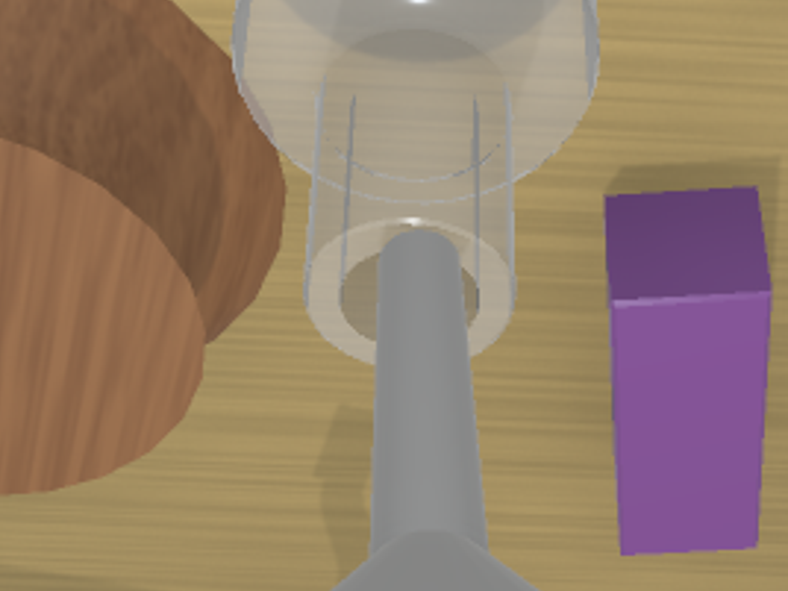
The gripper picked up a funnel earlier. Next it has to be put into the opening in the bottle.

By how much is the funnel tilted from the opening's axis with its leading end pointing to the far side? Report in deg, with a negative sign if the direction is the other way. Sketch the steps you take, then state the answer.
If it were straight, the funnel would be seen about 44° from end-on
It's seen about 38° from end-on
Its tail end leans 44 - 38 = 6° to the near side, so its leading end points to the far side
Final answer: 6
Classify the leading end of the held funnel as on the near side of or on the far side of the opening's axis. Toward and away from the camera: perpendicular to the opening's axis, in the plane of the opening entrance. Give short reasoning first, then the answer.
Leading end at (419, 263), opening at (409, 300)
Gap along the axis ≈ 1.4 mm
Pushed straight in, it lands at (419, 252)
Its miss has a component of 47.6 px to the near side
Scale that way ≈ 7.68 px/mm
Offset = 47.6 / 7.68 = 6.2 mm
Final answer: Near side
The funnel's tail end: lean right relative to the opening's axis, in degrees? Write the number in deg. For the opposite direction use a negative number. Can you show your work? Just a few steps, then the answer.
Leading end at (419, 263)
30 mm back along its center line: (427, 490)
If it were straight, that would be at (413, 516)
The difference has a component of 12.7 px right
At about 12.21 px/mm, that's 12.7 / 12.21 = 1.0 mm
Its tail end leans asin(1.0 / 30) = 2° that way, so its leading end points left
Final answer: 2
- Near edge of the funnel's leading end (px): (420, 229)
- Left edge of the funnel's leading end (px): (378, 262)
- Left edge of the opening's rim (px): (338, 298)
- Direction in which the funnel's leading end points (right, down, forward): [-0.05, -0.71, 0.70]
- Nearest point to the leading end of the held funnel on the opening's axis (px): (409, 310)
